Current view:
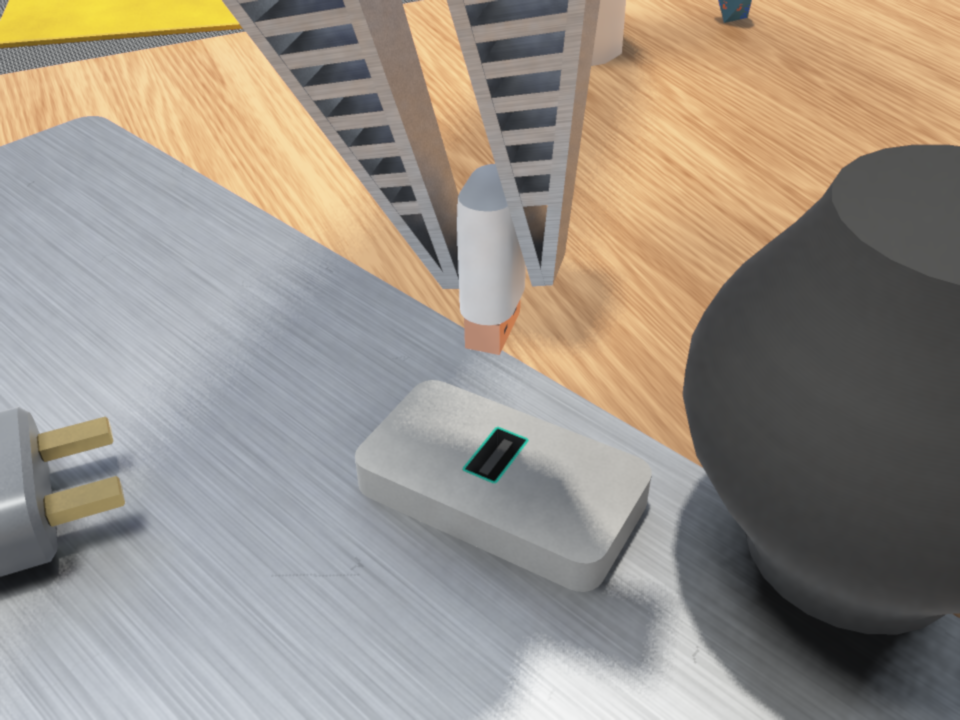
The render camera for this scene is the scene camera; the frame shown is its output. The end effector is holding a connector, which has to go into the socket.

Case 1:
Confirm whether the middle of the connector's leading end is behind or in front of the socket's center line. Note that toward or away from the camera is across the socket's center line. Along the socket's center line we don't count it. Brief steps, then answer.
Tip at [493, 330], socket at [496, 454]
Gap along the axis ≈ 37.4 mm
Pushed straight in, it lands at [492, 450]
Its miss has a component of 4.3 px away from the viewer
Scale that way ≈ 2.95 px/mm
Offset = 4.3 / 2.95 = 1.5 mm
Answer: behind
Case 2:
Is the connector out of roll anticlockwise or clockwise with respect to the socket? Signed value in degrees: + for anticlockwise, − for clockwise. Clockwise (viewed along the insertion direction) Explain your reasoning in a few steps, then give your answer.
Across its tip, its midline runs from [476, 326] to [510, 333]
Matched to the socket, that would run from [477, 324] to [508, 335]
So it's rolled about 12° anticlockwise
Answer: 12
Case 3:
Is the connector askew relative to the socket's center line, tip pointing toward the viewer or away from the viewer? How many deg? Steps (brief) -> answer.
If it were straight, the connector would be seen about 51° from end-on
It's seen about 51° from end-on
Its tail end leans 51 - 51 = 0°
Answer: 0°
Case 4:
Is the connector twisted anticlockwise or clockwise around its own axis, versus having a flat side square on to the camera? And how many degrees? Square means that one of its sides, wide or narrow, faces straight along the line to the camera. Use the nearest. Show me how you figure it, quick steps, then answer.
Across its tip, its midline runs from [476, 326] to [510, 333]
Square to the camera, that would run from [475, 330] to [510, 330]
So it's rolled about 18° clockwise
Answer: 18° clockwise
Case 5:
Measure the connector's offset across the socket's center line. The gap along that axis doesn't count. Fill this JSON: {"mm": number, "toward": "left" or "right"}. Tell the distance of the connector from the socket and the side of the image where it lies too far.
{"mm": 0.9, "toward": "left"}
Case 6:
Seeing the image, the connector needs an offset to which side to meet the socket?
The right
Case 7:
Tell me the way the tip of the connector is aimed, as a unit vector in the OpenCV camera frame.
[0.01, 0.75, 0.66]
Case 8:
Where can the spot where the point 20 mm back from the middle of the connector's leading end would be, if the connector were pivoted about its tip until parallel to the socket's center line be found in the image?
[493, 254]
